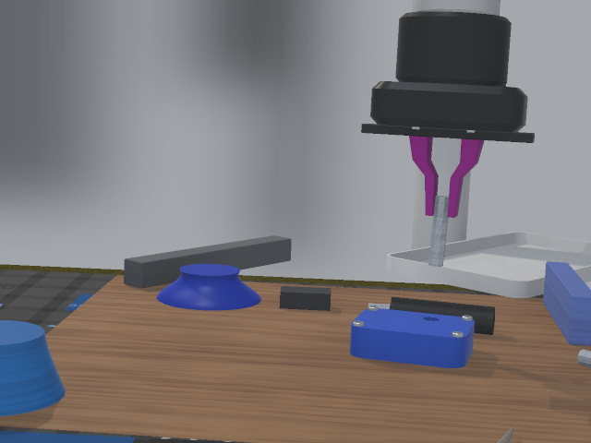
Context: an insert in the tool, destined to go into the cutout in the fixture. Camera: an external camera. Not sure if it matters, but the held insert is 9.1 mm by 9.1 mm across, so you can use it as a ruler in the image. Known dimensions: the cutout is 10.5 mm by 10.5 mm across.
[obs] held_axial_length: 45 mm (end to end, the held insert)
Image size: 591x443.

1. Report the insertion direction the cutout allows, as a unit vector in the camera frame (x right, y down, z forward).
[-0.04, 0.99, 0.15]
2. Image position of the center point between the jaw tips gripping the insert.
(441, 215)
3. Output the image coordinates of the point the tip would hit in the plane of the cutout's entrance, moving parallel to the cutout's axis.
(432, 316)
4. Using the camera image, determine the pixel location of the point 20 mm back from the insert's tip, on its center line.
(438, 234)
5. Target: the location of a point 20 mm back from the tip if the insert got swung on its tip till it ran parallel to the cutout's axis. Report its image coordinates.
(437, 234)
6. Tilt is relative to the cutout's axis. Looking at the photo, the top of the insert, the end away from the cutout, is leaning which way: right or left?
right
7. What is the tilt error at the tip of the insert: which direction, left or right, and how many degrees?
Left, 3°
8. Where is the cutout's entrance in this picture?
(431, 318)
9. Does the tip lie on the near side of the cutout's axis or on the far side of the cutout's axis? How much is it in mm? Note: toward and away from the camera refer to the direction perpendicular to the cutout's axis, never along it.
Can't tell exactly from this view: probably between 2.0 mm to the far side and 14.0 mm to the far side. I'd look again from closer, or from another side.
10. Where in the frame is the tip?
(435, 265)
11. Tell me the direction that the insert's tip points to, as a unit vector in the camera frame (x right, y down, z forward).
[-0.09, 0.99, 0.13]
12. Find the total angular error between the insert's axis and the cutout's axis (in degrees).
3
